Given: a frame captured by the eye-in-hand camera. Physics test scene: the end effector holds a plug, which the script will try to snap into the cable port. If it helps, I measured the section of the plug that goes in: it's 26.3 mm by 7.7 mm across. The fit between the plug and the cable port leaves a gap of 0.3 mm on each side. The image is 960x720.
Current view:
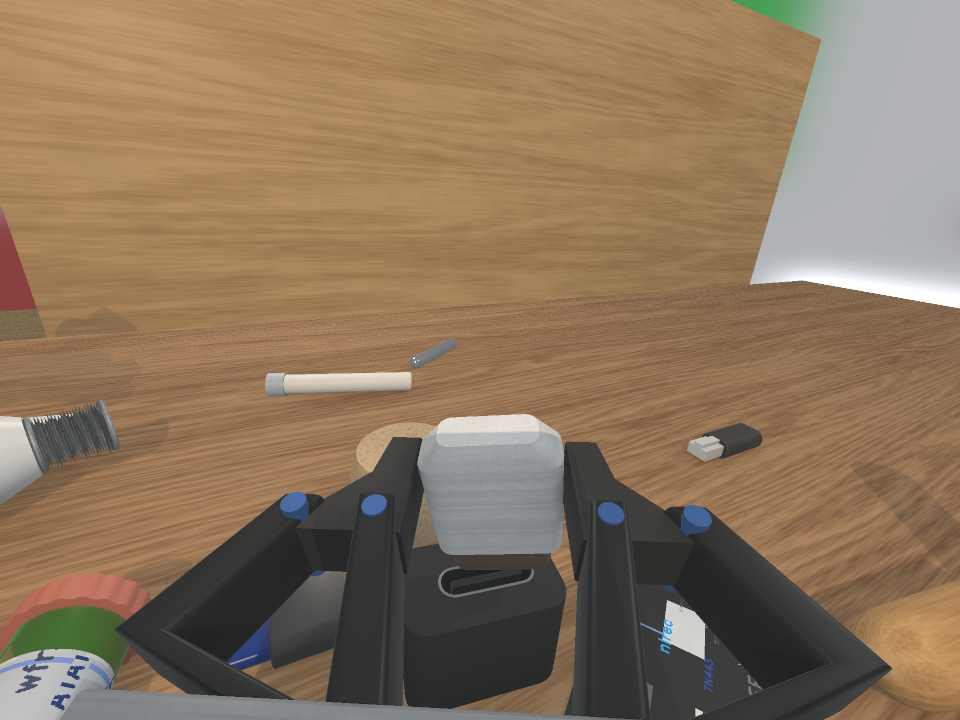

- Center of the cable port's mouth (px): (487, 575)
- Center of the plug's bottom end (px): (502, 556)
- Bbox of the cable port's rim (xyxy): [440, 558, 531, 594]
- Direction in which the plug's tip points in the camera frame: [0.10, 0.82, 0.57]
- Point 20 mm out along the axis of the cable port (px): (491, 521)
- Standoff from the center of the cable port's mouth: 9.7 mm
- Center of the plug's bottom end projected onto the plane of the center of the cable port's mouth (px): (500, 582)
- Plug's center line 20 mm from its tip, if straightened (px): (508, 498)

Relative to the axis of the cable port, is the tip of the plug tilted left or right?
Right

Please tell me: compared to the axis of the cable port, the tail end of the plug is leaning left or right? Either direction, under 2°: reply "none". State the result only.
Left

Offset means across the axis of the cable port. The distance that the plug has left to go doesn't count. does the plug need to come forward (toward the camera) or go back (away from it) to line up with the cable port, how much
back, 1.8 mm

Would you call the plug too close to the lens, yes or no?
Yes

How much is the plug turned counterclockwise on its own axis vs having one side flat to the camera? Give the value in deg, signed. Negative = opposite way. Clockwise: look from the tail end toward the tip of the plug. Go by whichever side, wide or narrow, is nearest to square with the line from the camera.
-6

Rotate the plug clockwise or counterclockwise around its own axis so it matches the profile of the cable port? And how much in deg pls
Counterclockwise, 18°

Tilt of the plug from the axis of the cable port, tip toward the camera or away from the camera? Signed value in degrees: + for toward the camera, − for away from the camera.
-14
